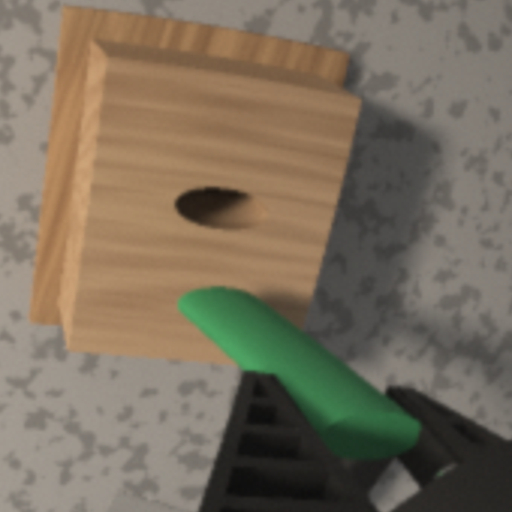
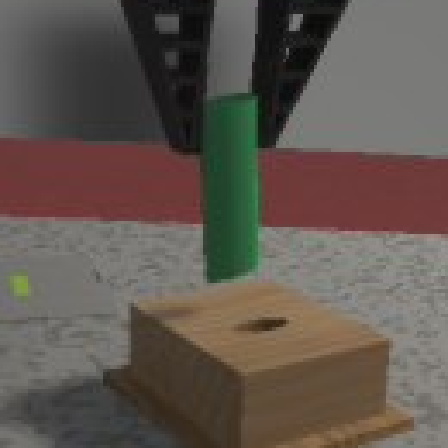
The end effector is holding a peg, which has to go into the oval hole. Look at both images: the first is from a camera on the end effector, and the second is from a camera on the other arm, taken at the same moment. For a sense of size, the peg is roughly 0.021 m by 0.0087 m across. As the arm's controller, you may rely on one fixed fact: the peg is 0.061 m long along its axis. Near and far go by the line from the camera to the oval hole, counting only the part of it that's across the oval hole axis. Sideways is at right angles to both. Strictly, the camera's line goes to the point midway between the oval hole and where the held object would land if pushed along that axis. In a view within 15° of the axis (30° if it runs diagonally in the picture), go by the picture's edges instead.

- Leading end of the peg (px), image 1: (220, 305)
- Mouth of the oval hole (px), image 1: (222, 208)
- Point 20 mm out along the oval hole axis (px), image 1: (246, 242)
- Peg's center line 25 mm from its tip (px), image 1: (272, 348)
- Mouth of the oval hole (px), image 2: (260, 325)
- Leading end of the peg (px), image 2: (232, 271)
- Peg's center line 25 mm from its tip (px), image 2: (230, 204)
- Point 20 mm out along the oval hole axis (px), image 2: (262, 267)
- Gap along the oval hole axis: 13.5 mm
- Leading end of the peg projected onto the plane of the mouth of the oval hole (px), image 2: (230, 309)
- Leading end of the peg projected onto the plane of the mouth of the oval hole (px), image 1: (206, 279)
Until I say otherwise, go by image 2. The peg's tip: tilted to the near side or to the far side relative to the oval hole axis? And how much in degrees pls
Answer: Far side, 12 degrees
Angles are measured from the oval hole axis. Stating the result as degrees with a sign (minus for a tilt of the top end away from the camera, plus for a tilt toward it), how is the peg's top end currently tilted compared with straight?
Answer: +12°
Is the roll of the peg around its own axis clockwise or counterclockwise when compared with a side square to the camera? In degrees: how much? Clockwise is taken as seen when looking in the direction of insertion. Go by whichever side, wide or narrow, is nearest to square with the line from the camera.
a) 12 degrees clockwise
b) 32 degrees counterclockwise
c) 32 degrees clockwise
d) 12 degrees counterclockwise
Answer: b
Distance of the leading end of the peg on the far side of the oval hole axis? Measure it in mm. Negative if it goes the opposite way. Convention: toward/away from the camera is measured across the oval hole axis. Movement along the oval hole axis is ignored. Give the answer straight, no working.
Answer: 14.7
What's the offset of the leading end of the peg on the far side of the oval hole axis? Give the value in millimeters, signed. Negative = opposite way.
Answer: 14.7
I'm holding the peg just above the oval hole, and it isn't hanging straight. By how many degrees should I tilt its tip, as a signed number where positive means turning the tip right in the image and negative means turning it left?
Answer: -3°
